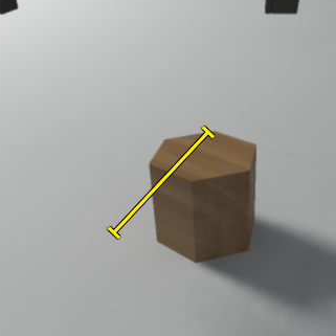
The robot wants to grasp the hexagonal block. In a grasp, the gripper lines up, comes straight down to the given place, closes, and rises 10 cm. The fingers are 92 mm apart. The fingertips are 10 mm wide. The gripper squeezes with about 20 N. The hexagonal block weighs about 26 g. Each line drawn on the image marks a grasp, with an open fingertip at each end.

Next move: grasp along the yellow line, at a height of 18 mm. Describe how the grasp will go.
A finger catches its edge, and pushes it aside.
